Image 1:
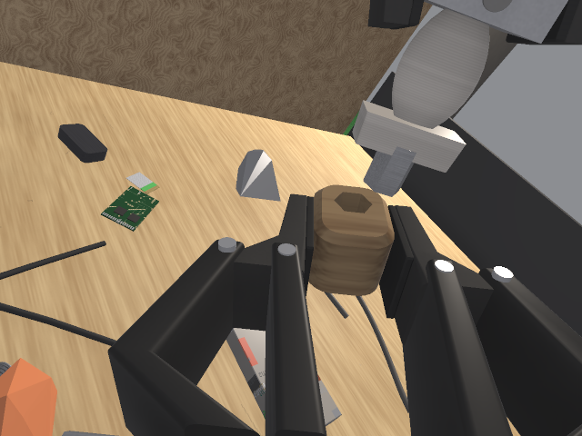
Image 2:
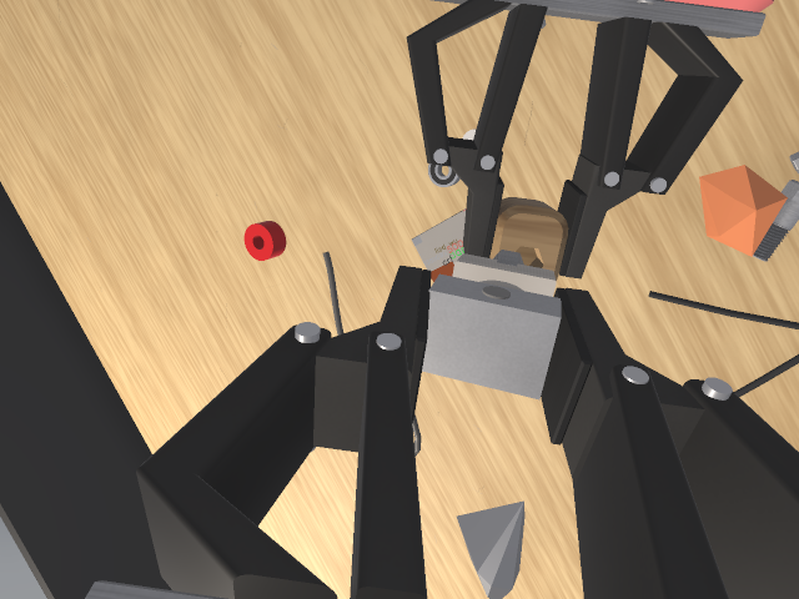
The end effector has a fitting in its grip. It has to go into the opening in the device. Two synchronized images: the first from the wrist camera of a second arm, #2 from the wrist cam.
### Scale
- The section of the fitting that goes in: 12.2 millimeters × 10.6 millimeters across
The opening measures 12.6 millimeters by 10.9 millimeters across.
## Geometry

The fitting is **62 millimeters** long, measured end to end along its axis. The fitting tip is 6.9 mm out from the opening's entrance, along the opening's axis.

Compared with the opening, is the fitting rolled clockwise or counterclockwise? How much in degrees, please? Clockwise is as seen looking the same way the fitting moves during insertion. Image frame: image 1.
0 degrees

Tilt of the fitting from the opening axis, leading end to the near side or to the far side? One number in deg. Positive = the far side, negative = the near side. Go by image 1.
-7

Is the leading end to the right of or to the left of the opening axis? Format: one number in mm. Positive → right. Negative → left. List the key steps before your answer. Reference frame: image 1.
Leading end at [380, 186], opening at [353, 202]
Gap along the axis ≈ 6.9 mm
Pushed straight in, it lands at [375, 204]
Its miss has a component of 22.1 px right
Scale that way ≈ 3.12 px/mm
Offset = 22.1 / 3.12 = 7.1 mm
=> 7.1

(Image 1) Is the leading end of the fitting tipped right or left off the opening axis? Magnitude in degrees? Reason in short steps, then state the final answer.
Leading end at [380, 186]
50 mm back along its center line: [467, 16]
If it were straight, that would be at [430, 8]
The difference has a component of 40.1 px right
At about 4.34 px/mm, that's 40.1 / 4.34 = 9.2 mm
Its rear end leans asin(9.2 / 50) = 11° that way, so its leading end points left
=> Left, 11 degrees
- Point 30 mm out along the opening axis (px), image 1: [373, 114]
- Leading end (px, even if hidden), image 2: [507, 265]
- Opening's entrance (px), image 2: [526, 262]
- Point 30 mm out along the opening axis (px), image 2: [544, 288]
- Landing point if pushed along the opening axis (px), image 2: [504, 260]

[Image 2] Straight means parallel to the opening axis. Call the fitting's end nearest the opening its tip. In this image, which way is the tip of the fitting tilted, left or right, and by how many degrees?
Right, 13 degrees

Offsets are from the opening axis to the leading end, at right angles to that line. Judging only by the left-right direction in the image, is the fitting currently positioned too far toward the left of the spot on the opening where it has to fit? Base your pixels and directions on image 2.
Yes

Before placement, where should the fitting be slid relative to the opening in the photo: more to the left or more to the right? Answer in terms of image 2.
It should be slid more to the right.
